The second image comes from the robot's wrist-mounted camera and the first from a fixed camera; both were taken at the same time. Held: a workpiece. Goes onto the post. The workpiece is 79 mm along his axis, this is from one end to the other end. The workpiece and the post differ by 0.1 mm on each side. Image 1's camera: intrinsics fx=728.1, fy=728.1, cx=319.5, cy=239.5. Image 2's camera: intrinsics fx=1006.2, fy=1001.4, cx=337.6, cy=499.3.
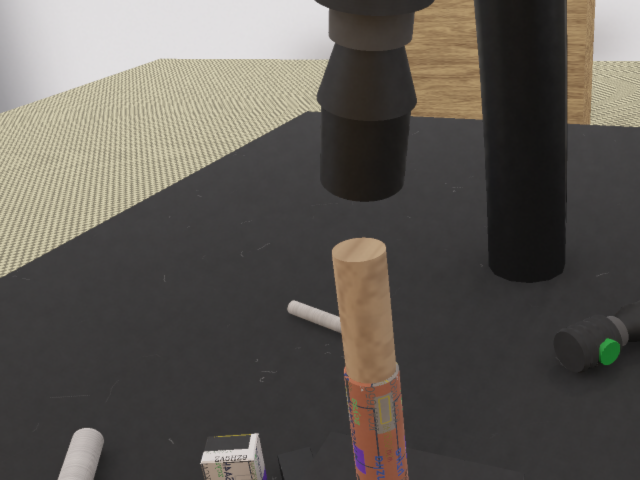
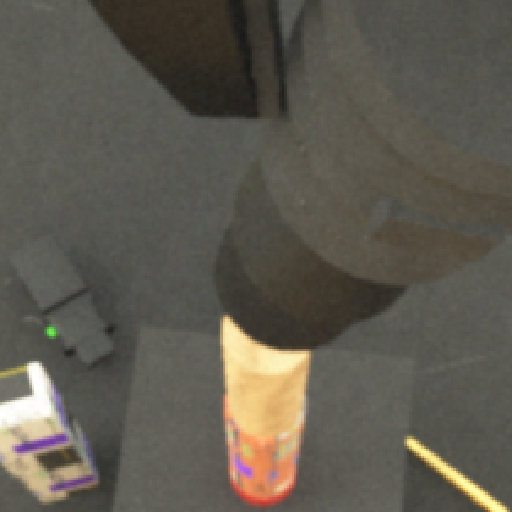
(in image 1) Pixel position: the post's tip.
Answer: (358, 249)

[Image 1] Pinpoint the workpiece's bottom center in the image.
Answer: (361, 179)

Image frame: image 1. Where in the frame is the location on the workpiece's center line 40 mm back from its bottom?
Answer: (370, 35)

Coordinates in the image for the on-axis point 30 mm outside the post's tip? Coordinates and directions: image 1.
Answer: (348, 149)

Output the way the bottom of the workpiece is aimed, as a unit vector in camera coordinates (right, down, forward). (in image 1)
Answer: [-0.02, 0.80, 0.60]

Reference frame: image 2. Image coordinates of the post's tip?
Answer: (267, 331)

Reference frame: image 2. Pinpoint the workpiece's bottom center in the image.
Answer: (288, 278)

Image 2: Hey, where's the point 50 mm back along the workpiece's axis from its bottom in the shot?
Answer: (394, 148)

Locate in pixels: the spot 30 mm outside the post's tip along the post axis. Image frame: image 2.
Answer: (270, 254)

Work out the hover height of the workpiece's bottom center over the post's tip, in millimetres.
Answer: 21.4 mm

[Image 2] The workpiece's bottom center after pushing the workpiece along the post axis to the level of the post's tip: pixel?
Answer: (284, 330)

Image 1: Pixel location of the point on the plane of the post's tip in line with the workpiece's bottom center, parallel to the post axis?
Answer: (368, 249)

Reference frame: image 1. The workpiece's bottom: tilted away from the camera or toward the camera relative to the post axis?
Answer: away

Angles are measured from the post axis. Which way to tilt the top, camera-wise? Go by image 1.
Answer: Away from the camera.

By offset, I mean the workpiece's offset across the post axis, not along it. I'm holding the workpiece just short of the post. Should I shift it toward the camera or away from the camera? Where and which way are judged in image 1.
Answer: I should shift it away from the camera.

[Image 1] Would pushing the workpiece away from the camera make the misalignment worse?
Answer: No

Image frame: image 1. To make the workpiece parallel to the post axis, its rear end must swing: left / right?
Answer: left

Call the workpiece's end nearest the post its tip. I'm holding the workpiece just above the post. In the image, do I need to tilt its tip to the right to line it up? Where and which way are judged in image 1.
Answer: Yes

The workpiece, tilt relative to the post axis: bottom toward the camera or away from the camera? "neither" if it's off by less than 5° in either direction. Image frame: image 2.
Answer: away

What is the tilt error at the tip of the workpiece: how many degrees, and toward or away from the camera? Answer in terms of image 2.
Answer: 8° away from the camera
